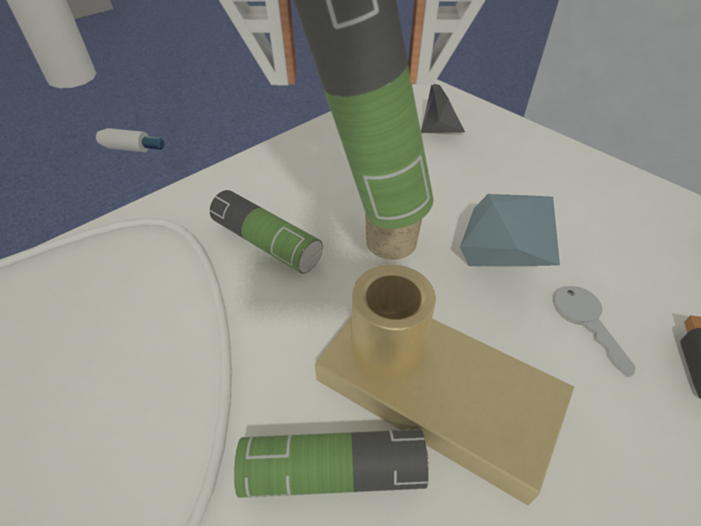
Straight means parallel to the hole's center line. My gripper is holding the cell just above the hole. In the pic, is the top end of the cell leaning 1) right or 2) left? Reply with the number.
2
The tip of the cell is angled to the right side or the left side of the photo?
It is angled to the right side.
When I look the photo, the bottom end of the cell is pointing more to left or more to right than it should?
right
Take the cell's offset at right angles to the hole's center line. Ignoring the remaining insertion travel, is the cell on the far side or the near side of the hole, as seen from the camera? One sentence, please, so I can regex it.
It is on the near side.
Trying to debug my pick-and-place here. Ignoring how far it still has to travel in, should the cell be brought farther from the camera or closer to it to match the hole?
Farther
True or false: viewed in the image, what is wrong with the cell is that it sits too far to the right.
False
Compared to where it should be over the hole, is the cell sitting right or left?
left
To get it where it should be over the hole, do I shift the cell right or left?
right
